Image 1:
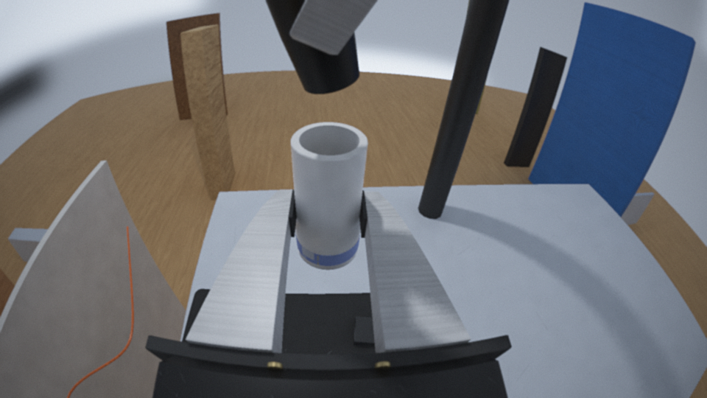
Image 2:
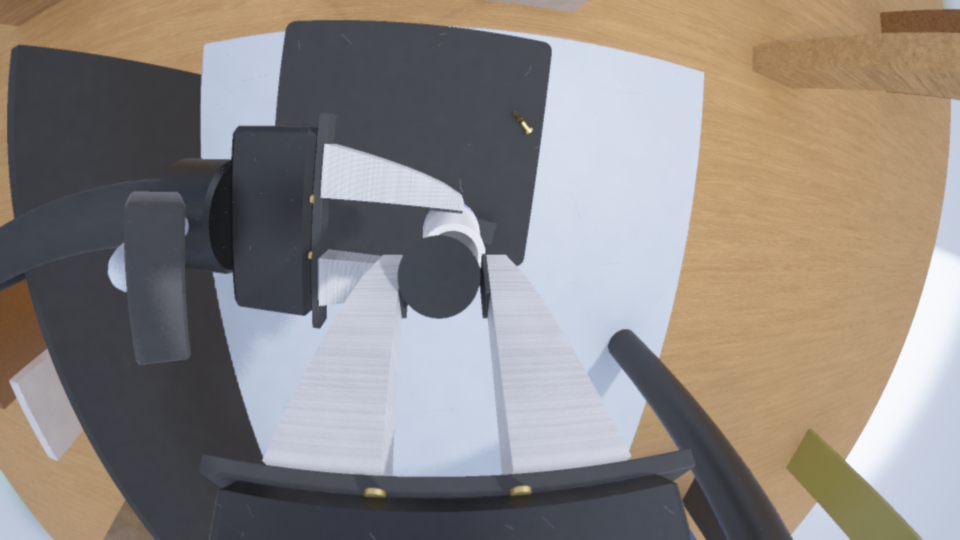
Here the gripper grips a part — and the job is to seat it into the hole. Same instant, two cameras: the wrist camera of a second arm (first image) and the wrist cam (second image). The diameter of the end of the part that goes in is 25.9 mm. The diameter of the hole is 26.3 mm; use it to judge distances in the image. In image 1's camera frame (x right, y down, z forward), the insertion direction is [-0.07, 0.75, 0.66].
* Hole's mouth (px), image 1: (329, 138)
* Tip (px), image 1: (331, 78)
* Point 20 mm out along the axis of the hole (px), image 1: (330, 95)
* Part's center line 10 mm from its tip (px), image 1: (324, 56)
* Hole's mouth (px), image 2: (452, 256)
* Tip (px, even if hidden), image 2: (453, 273)
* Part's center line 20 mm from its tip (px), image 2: (447, 274)
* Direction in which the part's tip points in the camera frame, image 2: [0.05, -0.02, 1.00]
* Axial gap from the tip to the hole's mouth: 27.2 mm
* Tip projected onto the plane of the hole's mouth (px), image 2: (452, 255)
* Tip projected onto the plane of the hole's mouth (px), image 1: (329, 139)
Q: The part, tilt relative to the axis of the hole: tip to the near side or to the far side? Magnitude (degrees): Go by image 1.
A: 10° to the far side
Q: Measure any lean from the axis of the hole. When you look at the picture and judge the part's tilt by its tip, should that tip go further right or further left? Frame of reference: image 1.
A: The tip should go further left.
